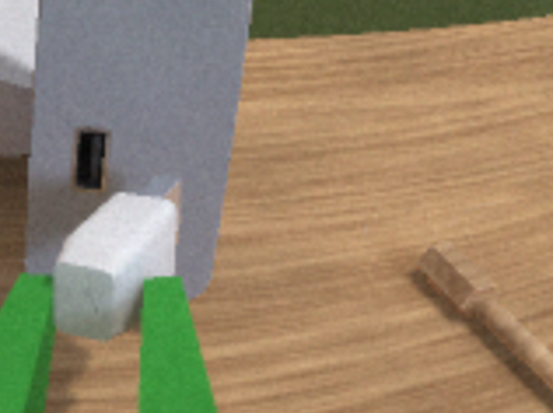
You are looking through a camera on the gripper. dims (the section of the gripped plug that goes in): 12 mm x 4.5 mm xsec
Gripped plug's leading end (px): (166, 208)
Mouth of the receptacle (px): (90, 160)
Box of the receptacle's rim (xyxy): [74, 129, 106, 189]
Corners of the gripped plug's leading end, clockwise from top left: (154, 174), (181, 177), (179, 242), (152, 238)
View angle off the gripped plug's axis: 28.0 degrees
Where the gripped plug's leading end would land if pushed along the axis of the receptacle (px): (166, 173)
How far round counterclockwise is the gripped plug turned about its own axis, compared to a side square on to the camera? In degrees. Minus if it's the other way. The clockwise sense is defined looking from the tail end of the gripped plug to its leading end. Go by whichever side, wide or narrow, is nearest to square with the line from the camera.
34.1
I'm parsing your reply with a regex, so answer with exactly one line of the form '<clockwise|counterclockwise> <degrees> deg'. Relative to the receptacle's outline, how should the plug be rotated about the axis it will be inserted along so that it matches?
clockwise 6.0 deg
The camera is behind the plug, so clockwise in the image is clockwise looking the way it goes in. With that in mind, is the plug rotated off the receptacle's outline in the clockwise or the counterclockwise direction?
It's rotated off in the counterclockwise direction.
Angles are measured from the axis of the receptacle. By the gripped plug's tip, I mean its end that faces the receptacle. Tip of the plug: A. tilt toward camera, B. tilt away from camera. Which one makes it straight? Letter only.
A
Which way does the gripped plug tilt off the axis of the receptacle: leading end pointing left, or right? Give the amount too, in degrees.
Right, 18.3 degrees
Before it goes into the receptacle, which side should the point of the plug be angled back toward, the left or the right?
It should be angled back toward the left.
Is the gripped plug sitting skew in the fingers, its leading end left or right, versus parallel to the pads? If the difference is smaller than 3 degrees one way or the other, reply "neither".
Right
